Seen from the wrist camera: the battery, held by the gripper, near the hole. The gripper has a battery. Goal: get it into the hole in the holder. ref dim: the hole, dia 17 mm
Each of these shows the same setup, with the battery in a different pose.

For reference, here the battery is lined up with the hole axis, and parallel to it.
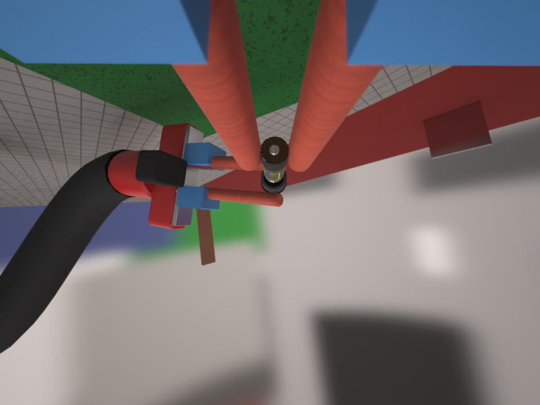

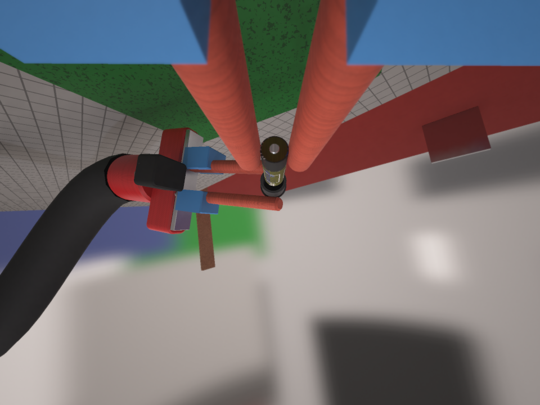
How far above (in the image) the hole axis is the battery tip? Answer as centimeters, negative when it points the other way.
0.0

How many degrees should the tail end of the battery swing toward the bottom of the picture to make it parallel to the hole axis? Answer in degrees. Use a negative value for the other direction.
2

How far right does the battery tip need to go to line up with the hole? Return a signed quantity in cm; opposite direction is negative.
-0.1

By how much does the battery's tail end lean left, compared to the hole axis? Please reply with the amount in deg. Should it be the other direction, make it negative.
0

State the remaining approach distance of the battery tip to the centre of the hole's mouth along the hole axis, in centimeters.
Can't tell exactly when looking along the axis: about 0 to 1.5 cm. A side view would help.

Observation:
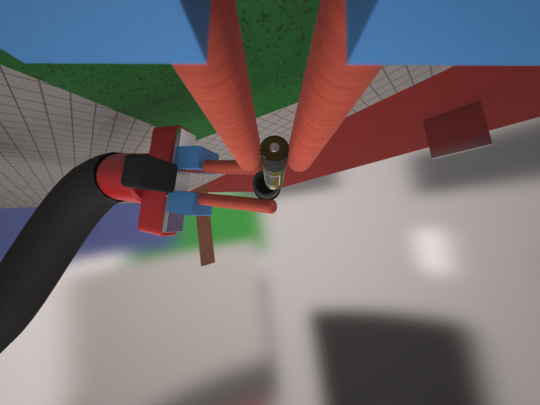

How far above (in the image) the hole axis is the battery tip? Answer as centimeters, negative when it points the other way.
0.1

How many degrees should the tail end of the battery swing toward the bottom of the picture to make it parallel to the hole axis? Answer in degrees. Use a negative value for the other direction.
8

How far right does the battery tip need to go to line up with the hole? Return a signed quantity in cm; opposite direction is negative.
-0.6

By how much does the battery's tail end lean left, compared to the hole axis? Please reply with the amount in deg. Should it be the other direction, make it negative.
0

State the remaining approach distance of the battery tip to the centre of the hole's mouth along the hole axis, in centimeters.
Can't tell exactly when looking along the axis: about 0 to 0.8 cm. A side view would help.
